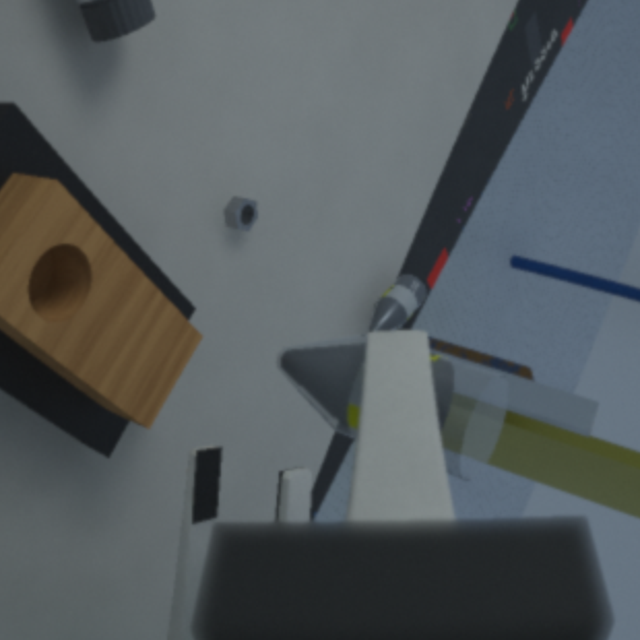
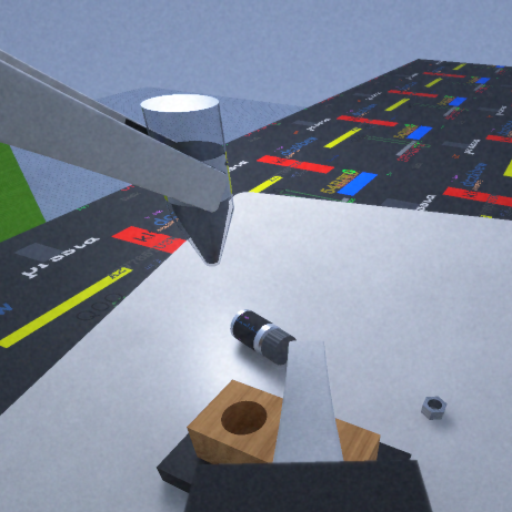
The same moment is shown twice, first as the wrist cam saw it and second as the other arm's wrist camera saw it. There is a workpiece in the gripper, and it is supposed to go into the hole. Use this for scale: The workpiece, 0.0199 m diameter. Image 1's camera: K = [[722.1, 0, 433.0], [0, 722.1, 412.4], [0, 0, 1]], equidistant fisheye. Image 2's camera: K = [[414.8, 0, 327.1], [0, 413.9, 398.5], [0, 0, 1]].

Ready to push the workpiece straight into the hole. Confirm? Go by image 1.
Yes. It's lined up and straight, so guide it straight in.
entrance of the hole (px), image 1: (60, 283)
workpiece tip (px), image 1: (283, 358)
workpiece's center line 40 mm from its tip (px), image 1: (458, 419)
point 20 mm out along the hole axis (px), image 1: (104, 298)
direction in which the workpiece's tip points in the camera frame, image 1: [-0.88, -0.31, 0.37]
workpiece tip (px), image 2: (212, 263)
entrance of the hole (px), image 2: (244, 417)
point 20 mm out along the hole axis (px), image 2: (238, 387)
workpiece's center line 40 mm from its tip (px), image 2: (185, 126)
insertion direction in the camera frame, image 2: [-0.01, 0.69, 0.72]
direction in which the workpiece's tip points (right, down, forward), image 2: [-0.01, 0.69, 0.72]
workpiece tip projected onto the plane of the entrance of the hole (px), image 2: (243, 416)
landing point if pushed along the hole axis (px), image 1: (60, 282)
